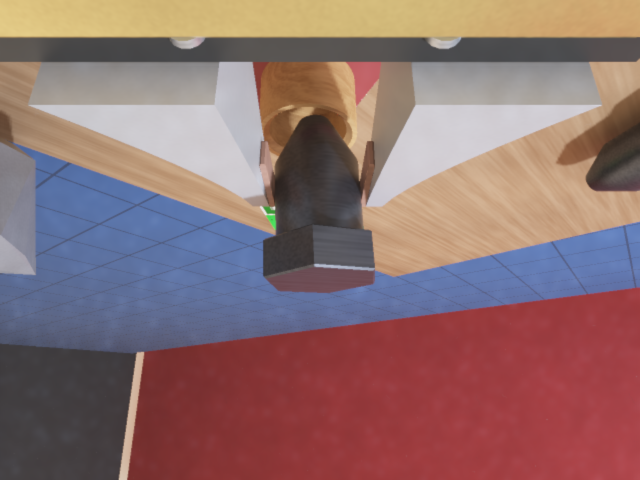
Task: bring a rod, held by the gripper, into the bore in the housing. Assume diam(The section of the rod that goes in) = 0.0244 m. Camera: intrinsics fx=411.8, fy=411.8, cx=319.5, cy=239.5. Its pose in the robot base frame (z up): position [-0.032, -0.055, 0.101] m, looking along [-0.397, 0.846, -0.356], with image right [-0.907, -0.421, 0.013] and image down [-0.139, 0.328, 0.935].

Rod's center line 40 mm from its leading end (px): (320, 249)

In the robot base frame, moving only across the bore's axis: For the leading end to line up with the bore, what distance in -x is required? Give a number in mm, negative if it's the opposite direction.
0.9

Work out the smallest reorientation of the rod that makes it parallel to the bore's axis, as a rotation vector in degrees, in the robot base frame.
[1, 3, 0]
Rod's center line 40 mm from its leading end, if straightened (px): (315, 248)

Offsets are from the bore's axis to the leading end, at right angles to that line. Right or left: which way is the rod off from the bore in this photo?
It's off to the right.

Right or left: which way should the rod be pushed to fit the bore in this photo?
It should be pushed to the left.

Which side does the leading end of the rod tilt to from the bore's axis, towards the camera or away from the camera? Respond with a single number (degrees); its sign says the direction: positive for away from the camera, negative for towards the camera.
-2

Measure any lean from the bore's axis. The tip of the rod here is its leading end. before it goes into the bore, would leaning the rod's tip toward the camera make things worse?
yes

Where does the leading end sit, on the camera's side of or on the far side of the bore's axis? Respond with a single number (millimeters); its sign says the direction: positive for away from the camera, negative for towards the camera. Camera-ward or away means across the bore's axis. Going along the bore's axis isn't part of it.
-6.6

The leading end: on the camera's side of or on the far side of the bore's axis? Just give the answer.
Camera's side
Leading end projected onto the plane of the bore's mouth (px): (314, 123)
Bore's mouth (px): (308, 136)

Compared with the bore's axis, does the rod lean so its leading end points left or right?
Left

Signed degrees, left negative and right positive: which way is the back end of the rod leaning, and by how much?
+2°
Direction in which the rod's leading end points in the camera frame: [-0.05, -0.94, 0.32]
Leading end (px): (314, 124)
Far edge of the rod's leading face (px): (314, 133)
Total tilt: 3°
